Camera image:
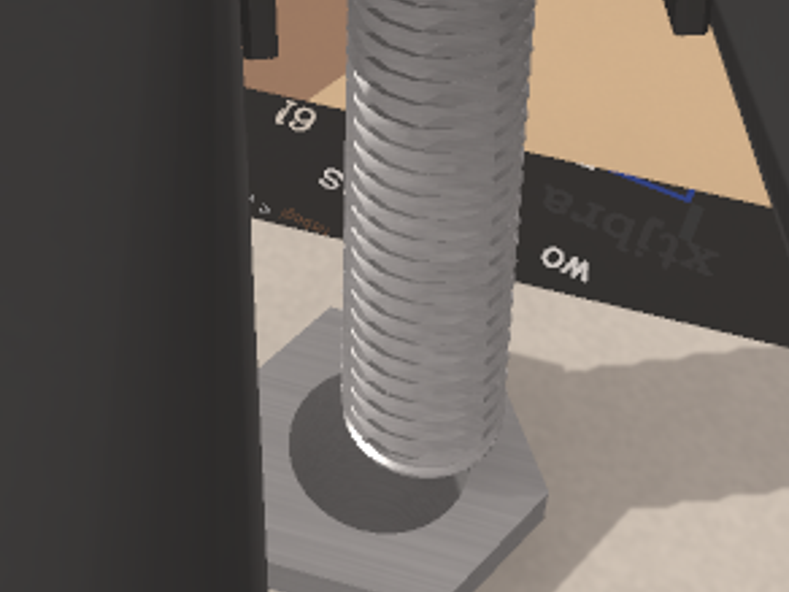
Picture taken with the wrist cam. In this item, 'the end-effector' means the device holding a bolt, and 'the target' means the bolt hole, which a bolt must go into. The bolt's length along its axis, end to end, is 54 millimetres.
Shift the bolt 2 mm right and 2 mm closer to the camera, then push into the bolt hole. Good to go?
No. That move goes the wrong way. Tilt the bolt's top 4° right and 5° closer to the camera, pivoting on its tip. Shift the bolt 2 mm left and 2 mm closer to the camera. Then push it straight in.
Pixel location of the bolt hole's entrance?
(379,447)
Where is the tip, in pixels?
(421,412)
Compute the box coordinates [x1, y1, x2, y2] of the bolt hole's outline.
[289, 368, 470, 533]
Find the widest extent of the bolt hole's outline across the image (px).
185
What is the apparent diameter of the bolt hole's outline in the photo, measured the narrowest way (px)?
162
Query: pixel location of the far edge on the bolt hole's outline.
(390,369)
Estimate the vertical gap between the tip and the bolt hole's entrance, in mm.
2
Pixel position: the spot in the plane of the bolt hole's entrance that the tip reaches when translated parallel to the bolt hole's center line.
(419,430)
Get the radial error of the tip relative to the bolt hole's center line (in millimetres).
3
